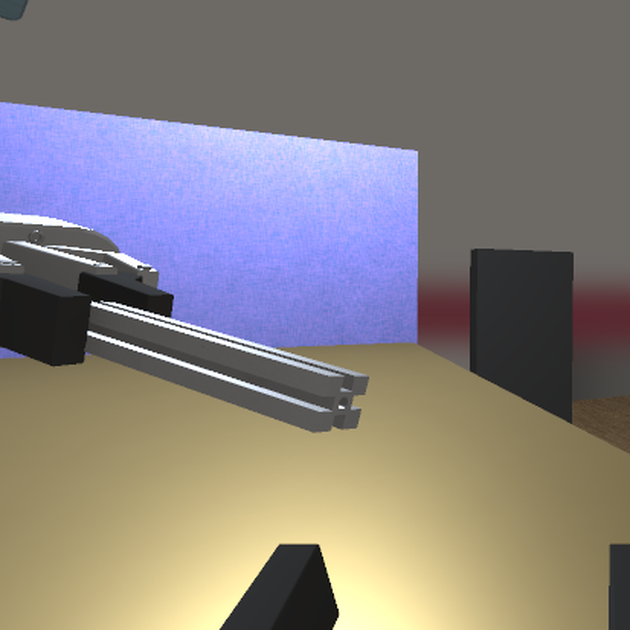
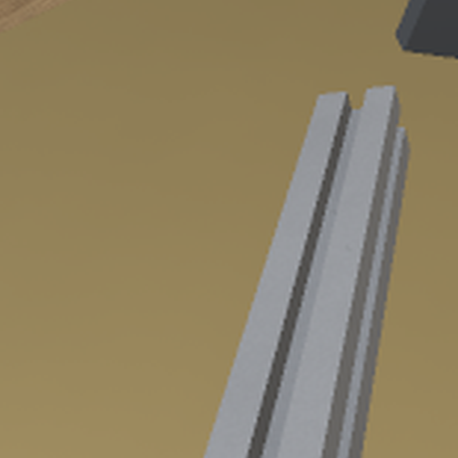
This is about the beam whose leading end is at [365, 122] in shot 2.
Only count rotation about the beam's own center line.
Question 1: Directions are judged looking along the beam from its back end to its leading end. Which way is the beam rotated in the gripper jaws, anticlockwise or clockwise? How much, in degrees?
9 deg anticlockwise

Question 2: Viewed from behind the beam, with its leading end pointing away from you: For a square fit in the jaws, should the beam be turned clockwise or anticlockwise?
clockwise
